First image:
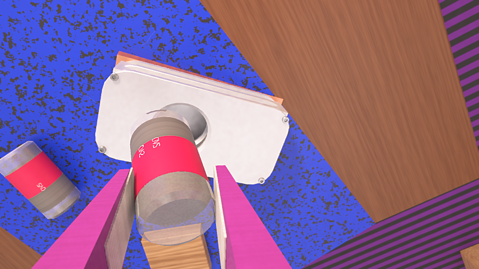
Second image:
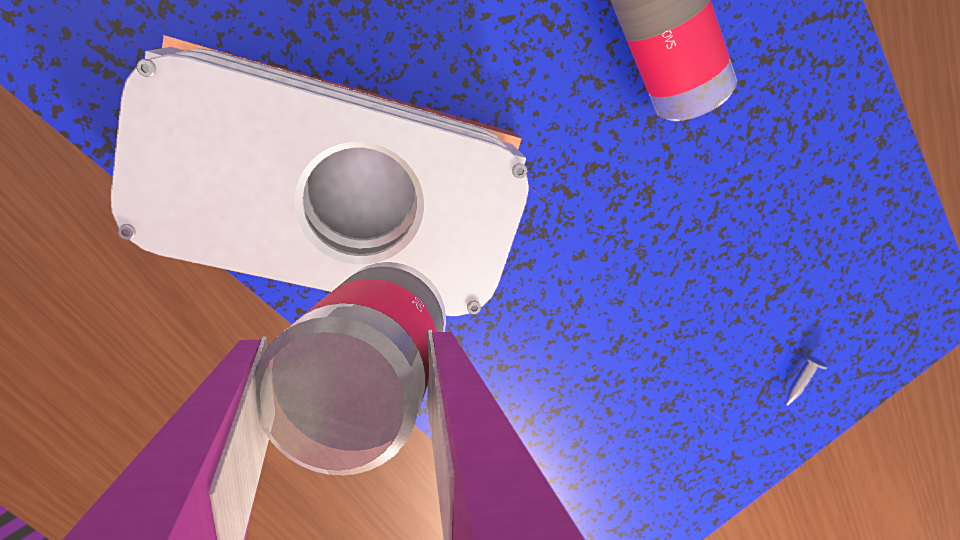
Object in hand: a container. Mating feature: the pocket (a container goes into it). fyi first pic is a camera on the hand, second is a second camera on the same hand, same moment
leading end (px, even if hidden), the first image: (160, 132)
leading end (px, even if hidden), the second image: (391, 315)
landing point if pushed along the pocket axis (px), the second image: (388, 258)
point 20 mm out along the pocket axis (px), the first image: (179, 146)
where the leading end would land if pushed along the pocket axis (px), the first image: (165, 105)
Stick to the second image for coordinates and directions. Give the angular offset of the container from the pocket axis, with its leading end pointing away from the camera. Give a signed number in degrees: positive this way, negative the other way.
11
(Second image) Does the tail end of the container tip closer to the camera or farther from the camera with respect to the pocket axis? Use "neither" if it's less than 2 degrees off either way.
closer
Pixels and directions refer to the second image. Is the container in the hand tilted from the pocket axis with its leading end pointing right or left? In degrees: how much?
right, 11 degrees
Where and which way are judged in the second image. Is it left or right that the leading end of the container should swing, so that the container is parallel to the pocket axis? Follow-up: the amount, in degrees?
left, 11 degrees
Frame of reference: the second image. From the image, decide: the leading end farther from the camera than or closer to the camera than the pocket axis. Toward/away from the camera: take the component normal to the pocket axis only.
farther
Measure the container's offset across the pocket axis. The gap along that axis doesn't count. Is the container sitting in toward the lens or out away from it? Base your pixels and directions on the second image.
out
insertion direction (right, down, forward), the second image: [-0.13, -0.37, 0.92]
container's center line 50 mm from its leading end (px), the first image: (177, 213)
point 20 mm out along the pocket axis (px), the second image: (358, 227)
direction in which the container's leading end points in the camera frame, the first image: [-0.31, -0.57, 0.76]
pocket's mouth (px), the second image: (360, 205)
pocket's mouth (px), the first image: (180, 131)
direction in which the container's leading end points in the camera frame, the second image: [0.05, -0.18, 0.98]
